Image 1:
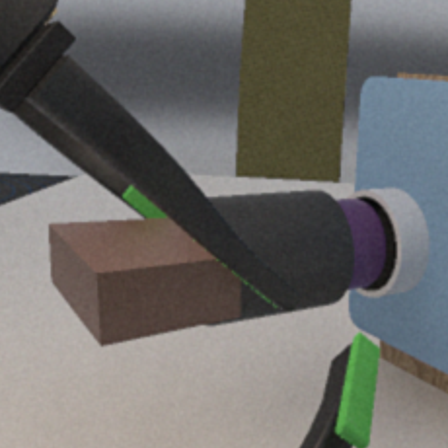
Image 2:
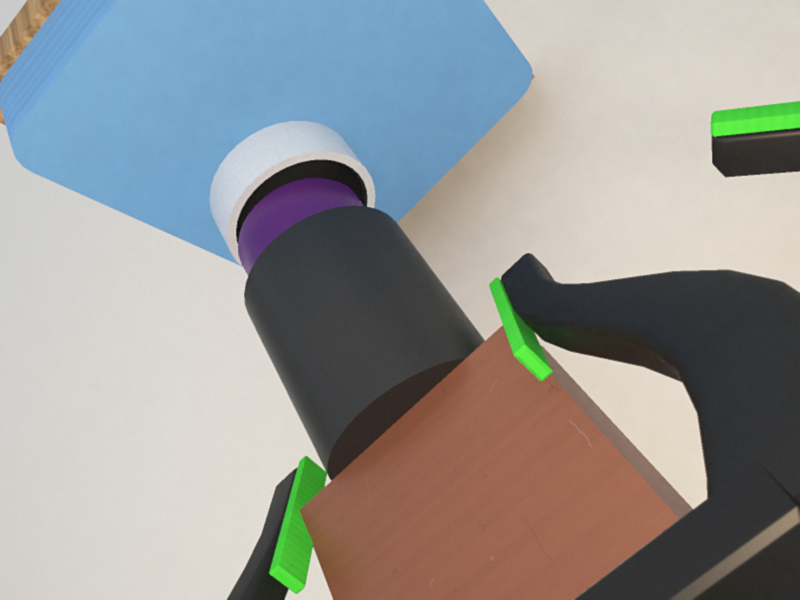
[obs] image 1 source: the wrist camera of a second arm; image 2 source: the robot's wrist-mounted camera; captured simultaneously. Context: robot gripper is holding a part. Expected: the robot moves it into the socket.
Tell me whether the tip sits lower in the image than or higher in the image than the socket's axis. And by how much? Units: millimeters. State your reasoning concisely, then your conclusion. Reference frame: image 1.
Tip at [358, 242], socket at [366, 244]
Gap along the axis ≈ 1.4 mm
Pushed straight in, it lands at [361, 242]
Its miss has a component of 2.0 px up in the image
Scale that way ≈ 2.84 px/mm
Offset = 2.0 / 2.84 = 0.7 mm
=> 0.7 mm higher
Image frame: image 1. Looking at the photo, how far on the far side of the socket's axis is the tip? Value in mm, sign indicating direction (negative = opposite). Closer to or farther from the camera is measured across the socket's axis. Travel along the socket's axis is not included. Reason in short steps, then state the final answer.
Image 1: tip at [358, 242], socket at [366, 244]
Image 2: tip at [299, 230], socket at [304, 219]
Let g be the gap along the axis, d the offset away from image 1's camera, and s the offset downward in image 1
s ≈ -0.7 mm
In image 1 it looks 2.6 mm out along the axis: 0.8 g + 0.6 d = 2.6
In image 2 it looks -2.3 mm across the axis (right is positive): -0.79 d + 0.61 s = -2.3
Solving: g = 1.5 mm, d = 2.4 mm
=> 2.4
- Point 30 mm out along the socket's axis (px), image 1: [293, 253]
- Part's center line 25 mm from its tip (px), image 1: [298, 250]
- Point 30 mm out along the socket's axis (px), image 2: [358, 304]
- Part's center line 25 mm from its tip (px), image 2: [343, 301]
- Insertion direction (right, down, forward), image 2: [-0.46, -0.68, 0.57]
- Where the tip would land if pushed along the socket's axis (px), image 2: [297, 226]
